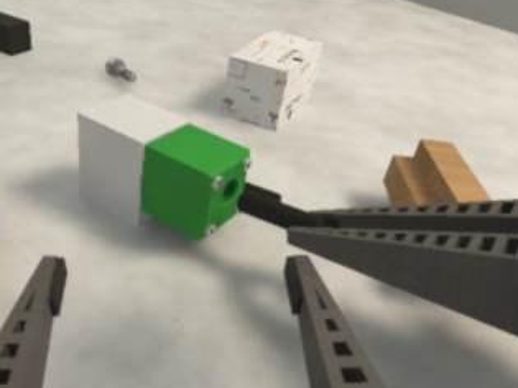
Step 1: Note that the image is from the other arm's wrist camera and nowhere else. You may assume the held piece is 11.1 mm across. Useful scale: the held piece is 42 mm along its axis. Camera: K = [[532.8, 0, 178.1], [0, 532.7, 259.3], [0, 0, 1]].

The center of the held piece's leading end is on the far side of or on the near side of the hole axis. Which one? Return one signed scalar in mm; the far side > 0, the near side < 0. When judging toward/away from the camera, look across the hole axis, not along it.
-1.3
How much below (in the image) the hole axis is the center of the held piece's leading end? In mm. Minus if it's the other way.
0.9
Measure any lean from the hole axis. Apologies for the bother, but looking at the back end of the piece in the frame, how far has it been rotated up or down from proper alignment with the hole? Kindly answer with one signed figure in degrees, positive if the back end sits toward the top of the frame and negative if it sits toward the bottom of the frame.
+5°
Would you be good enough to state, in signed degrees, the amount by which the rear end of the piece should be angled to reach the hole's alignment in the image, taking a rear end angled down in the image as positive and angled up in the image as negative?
+5°
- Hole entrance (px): [229, 192]
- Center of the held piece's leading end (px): [241, 200]
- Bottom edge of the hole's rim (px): [223, 204]
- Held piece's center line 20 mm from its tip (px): [278, 213]
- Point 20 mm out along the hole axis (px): [264, 208]
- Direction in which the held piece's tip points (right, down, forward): [-0.78, -0.37, 0.50]
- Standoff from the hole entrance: 8.2 mm
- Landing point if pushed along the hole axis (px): [228, 193]
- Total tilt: 6°
